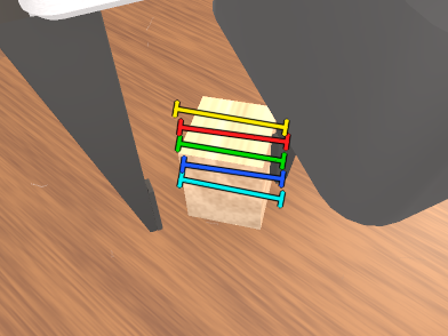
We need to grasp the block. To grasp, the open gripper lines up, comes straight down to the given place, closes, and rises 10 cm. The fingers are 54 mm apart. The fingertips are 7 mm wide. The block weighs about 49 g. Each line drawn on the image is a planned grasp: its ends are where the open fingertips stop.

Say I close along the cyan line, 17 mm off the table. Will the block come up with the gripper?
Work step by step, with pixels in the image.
Open fingertips: [180, 179] and [281, 199]
Way in: clear.
The fingers overlap it by 34 mm from their tips.
Width at the pads: 39 mm
Once gripped, the pads press on it head-on.
Weight: about 49 g
Center of mass: [231, 163], 10 mm horizontally from the middle of where it's gripped
The pads can hold that.
Answer: Yes.
